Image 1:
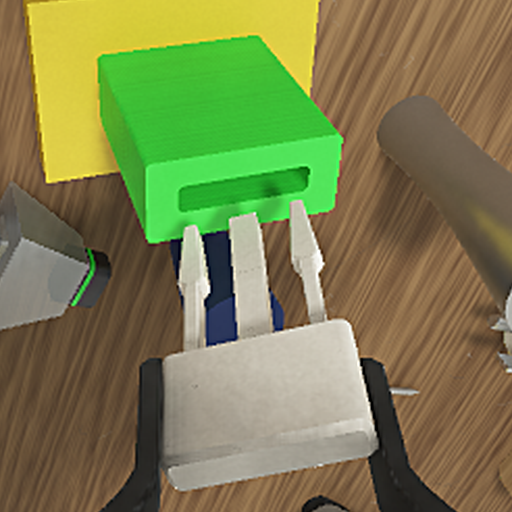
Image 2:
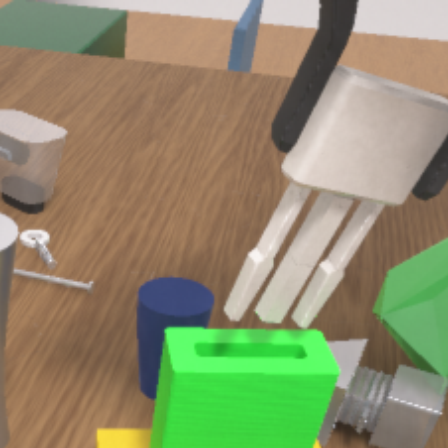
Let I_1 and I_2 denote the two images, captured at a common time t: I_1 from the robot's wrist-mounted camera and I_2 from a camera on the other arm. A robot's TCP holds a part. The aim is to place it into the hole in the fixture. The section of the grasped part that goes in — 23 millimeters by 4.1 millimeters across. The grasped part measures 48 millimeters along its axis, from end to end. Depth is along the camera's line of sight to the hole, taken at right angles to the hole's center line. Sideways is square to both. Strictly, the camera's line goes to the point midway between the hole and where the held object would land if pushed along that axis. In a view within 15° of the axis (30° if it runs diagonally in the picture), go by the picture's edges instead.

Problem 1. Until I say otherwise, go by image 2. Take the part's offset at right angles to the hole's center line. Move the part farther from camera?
No
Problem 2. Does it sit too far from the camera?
Yes.
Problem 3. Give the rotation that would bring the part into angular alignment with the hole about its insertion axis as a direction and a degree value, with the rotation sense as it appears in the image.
clockwise 17 deg
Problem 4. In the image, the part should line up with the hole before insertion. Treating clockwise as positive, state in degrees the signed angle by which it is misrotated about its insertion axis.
-17°
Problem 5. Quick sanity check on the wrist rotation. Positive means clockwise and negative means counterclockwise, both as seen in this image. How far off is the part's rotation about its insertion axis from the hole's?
-17°
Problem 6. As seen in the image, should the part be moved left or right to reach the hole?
Left
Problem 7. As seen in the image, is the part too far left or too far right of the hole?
Too far right
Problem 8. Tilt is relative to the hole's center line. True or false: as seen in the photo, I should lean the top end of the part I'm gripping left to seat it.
True
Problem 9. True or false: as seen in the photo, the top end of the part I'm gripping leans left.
False
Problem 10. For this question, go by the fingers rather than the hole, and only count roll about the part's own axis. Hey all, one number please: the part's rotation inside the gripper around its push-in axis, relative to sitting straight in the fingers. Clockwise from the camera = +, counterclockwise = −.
-17°
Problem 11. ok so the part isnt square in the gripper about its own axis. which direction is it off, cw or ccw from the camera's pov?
ccw
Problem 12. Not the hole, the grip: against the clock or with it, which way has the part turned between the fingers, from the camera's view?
against
